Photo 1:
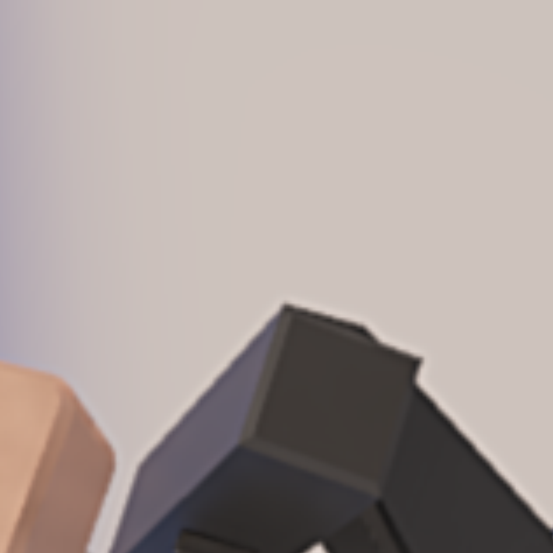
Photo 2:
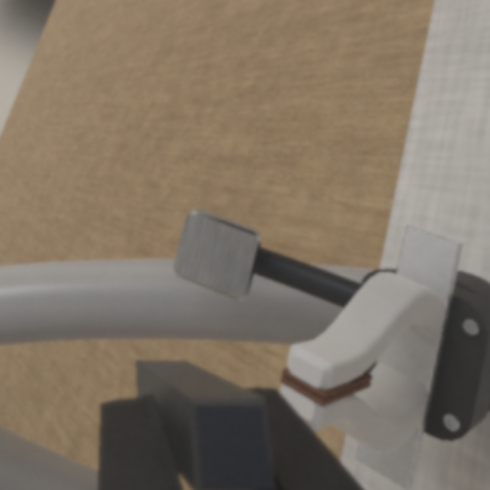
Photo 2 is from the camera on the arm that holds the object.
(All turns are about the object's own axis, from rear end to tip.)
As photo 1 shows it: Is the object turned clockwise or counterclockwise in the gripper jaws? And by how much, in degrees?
counterclockwise, 5 degrees
